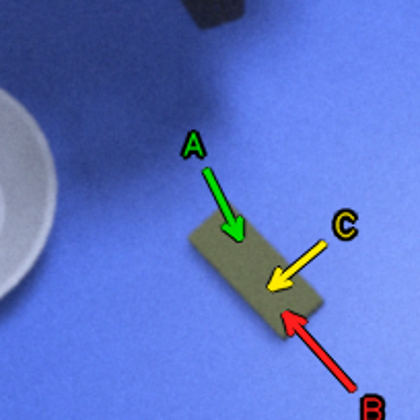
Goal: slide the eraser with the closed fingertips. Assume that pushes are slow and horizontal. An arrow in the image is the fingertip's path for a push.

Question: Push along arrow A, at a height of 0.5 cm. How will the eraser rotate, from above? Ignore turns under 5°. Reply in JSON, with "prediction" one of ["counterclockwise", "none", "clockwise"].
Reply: {"prediction": "none"}
